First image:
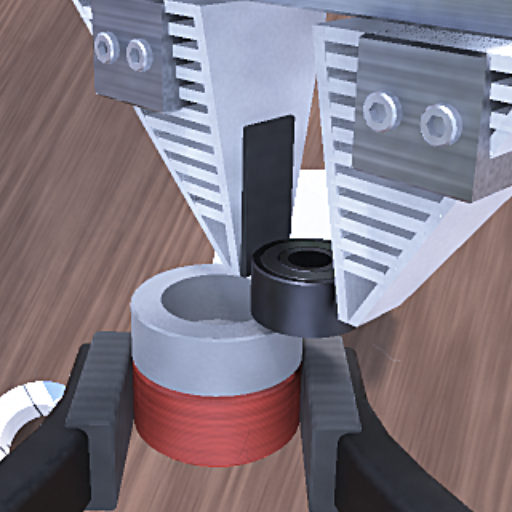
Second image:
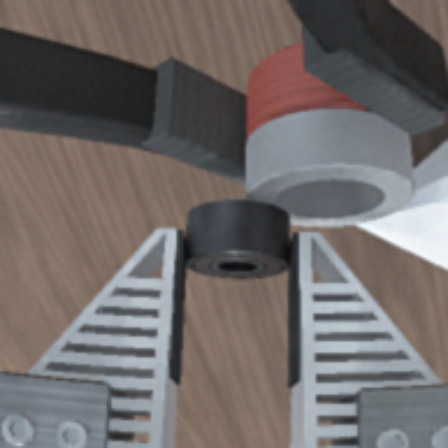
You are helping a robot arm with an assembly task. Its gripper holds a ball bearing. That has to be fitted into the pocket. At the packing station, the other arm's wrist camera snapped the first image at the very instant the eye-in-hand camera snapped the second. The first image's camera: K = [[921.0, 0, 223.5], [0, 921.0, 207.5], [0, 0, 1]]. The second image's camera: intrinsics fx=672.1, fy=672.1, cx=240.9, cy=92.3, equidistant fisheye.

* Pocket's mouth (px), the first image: (217, 298)
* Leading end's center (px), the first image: (307, 310)
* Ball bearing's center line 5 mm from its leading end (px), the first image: (308, 282)
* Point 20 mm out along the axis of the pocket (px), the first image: (218, 185)
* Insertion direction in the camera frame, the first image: [-0.01, 0.94, 0.35]
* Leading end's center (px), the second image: (238, 218)
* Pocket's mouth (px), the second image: (330, 200)
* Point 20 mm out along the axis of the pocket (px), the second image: (333, 315)
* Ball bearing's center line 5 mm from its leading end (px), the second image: (237, 245)
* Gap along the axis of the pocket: 1.7 mm
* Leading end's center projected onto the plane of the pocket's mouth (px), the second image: (238, 208)
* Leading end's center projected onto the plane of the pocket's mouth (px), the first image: (307, 320)
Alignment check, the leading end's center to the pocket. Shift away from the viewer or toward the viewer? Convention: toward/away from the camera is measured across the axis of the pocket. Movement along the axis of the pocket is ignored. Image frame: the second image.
Toward
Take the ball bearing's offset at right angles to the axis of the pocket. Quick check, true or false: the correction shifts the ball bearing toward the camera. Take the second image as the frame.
True
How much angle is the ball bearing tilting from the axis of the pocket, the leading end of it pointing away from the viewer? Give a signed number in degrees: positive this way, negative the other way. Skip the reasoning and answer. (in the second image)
0.0
